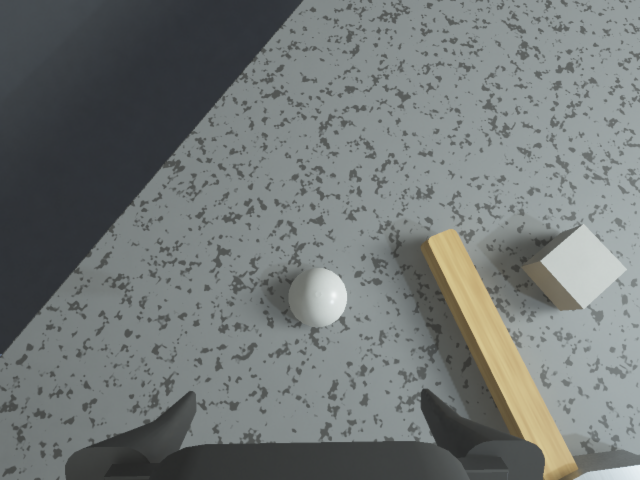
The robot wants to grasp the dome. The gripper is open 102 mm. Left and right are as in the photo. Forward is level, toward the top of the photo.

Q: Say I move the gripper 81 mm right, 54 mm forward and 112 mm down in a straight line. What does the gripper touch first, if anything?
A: The hammer
